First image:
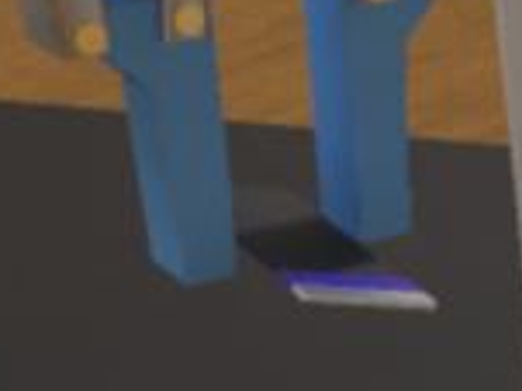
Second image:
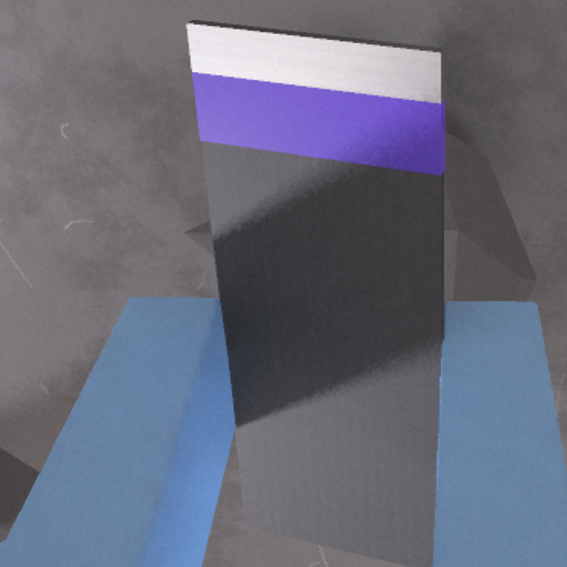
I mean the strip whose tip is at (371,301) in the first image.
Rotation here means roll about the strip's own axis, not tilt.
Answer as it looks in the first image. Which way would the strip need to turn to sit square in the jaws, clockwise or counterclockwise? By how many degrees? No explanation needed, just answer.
counterclockwise, 17.6 degrees
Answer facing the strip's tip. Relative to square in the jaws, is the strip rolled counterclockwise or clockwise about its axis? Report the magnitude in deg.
clockwise, 17.6 degrees
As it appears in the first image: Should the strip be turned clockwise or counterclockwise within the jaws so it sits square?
counterclockwise
